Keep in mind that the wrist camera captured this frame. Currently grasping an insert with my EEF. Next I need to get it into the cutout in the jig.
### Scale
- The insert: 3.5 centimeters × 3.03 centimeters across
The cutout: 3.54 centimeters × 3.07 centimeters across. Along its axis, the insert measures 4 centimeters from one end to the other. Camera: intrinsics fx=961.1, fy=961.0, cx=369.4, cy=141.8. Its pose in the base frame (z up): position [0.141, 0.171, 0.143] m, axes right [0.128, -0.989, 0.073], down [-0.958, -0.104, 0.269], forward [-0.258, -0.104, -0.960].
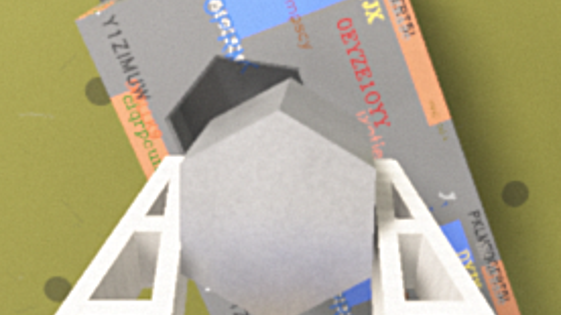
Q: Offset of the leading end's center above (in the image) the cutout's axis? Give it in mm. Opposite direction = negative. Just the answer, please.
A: 0.4
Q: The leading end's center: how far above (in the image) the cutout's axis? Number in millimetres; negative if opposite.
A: 0.4
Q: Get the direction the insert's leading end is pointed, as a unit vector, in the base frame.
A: [-0.08, -0.05, -1.00]
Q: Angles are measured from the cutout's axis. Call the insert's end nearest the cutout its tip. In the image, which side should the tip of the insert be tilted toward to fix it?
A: Left
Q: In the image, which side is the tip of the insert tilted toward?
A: Right
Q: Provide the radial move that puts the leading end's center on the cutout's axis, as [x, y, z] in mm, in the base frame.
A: [-1.6, 9.2, 0.0]
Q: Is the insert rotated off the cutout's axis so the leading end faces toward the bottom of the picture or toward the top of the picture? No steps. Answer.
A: Down
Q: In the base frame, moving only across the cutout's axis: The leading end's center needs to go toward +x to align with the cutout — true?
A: No
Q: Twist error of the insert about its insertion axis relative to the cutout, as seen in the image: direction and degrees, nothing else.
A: clockwise 22°
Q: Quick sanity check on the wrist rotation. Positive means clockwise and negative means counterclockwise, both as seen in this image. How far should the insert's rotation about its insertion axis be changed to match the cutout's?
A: -22°
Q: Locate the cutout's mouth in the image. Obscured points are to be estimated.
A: (248, 131)
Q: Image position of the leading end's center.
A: (288, 166)
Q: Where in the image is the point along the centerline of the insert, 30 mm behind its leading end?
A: (280, 205)
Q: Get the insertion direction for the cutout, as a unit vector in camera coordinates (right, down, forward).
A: [-0.07, -0.27, 0.96]
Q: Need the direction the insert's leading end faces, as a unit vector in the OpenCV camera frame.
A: [-0.04, -0.19, 0.98]
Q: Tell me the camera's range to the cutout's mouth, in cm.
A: 21.7 cm
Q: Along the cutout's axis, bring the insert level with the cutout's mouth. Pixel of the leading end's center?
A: (289, 128)
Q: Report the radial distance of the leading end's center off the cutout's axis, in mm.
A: 9.3 mm
